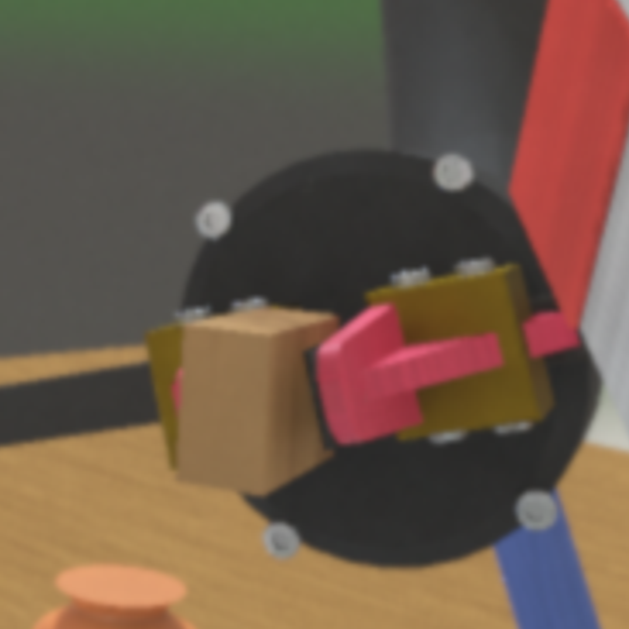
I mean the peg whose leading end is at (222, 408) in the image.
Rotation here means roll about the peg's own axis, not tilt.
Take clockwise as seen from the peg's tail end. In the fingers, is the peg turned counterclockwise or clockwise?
counterclockwise

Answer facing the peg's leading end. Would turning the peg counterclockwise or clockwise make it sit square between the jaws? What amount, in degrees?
counterclockwise, 15°

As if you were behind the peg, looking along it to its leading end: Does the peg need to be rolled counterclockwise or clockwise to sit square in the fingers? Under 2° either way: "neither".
clockwise
